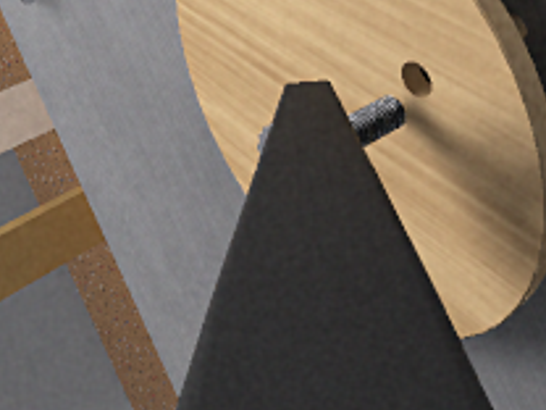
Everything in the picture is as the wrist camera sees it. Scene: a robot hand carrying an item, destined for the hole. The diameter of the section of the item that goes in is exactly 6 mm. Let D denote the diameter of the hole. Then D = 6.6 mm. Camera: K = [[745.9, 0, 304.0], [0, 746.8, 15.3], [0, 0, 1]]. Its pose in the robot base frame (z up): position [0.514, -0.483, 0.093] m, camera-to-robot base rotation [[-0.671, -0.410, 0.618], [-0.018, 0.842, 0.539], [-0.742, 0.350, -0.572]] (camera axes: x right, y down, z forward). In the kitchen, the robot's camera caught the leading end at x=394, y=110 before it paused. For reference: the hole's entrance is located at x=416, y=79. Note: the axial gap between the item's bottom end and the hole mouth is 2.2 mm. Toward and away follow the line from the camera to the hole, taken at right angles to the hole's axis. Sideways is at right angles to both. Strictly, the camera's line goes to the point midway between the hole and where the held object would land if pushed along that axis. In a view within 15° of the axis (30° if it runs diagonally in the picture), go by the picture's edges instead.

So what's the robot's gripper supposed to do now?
Swing the item's rear end 3° down in the image, pivoting on its leading end. Move the item 2.4 mm up in the image and 6.6 mm closer to the camera. Then push it straight in.

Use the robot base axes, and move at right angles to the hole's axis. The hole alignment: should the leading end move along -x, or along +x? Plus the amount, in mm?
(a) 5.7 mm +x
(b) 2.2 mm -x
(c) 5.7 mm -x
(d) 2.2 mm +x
b

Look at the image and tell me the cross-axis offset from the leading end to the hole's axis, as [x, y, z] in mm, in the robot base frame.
[-2.2, -6.7, 0.0]

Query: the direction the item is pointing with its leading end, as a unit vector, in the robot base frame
[-0.03, 0.04, -1.00]

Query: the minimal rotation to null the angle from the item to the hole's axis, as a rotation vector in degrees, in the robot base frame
[-2, -2, 0]
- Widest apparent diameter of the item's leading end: 34 px
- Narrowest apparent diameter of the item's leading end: 21 px
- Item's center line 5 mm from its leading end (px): x=373, y=121
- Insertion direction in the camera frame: [0.74, -0.35, 0.57]
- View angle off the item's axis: 52°
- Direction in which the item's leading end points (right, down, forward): [0.76, -0.30, 0.57]
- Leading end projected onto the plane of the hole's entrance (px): x=402, y=105
